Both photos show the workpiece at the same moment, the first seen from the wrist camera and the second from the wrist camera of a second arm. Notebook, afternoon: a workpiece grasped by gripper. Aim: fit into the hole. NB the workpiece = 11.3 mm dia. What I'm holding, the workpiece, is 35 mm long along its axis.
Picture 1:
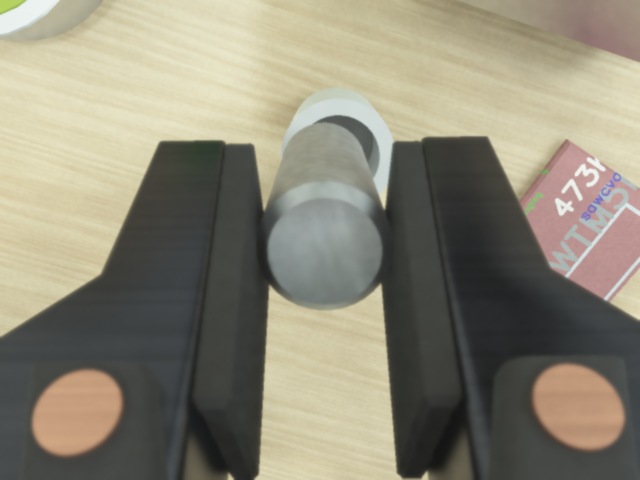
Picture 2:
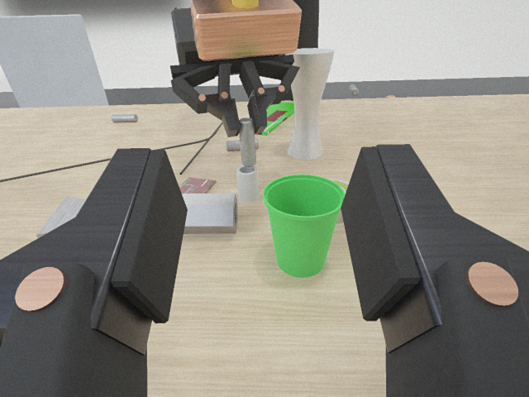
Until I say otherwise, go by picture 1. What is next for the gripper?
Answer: Shift the workpiece 2 mm right. Then push it straight in.
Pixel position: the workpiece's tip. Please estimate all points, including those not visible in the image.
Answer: (323, 163)
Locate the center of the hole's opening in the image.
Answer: (337, 157)
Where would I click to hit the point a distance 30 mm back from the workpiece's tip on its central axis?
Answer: (324, 233)
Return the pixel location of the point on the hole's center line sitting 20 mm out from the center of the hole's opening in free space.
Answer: (340, 189)
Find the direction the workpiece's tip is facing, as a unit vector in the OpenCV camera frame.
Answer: [0.00, -0.33, 0.94]
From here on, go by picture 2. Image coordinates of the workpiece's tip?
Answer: (249, 164)
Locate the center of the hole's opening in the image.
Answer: (247, 169)
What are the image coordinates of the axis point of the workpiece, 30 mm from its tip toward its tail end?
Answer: (246, 126)
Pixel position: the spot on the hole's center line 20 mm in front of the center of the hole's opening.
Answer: (245, 145)
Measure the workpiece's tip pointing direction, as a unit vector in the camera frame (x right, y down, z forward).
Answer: [0.05, 0.85, 0.52]
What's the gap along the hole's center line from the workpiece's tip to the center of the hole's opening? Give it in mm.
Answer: 4 mm
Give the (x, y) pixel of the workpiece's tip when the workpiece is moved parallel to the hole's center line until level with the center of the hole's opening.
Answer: (249, 169)
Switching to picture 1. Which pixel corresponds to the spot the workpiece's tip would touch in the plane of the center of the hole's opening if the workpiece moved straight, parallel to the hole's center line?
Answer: (323, 157)
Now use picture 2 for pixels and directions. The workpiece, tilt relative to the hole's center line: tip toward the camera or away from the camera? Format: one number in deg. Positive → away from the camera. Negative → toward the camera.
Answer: -1
